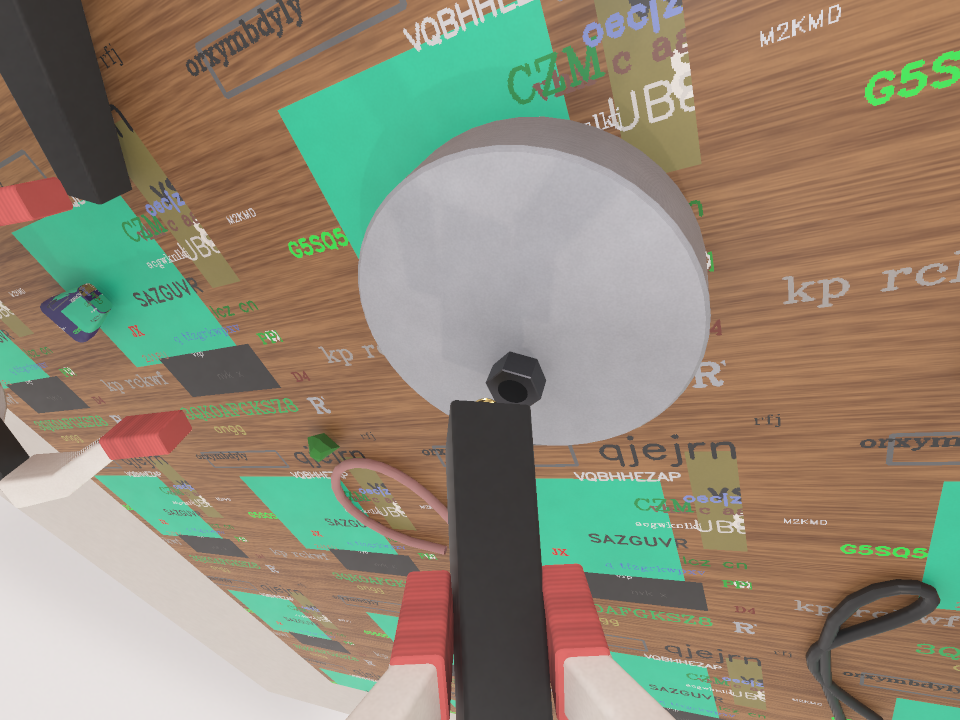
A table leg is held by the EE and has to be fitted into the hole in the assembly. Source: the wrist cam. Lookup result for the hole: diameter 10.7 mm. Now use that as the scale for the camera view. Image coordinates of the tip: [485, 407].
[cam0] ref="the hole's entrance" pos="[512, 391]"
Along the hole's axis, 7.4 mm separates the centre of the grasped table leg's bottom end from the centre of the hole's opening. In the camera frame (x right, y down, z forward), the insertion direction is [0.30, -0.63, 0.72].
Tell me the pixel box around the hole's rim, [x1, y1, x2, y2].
[497, 380, 527, 402]
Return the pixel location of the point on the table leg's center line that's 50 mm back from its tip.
[492, 537]
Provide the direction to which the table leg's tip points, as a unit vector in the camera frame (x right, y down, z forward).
[-0.02, -0.62, 0.78]
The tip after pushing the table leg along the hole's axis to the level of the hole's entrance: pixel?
[491, 393]
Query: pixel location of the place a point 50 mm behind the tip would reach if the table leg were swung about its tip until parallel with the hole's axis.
[434, 535]
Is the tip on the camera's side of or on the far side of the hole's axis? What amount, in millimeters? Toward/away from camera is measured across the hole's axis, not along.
Far side, 4.7 mm
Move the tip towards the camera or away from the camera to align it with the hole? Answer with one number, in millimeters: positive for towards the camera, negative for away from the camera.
4.7
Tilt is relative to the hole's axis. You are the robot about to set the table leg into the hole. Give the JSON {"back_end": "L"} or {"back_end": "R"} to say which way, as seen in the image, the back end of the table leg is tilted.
{"back_end": "R"}
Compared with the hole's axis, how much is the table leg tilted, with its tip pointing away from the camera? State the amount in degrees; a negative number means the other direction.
7
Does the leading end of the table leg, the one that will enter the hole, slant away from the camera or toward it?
away
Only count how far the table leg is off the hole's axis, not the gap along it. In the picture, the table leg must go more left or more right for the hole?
More right
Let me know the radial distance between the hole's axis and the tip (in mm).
8.4 mm
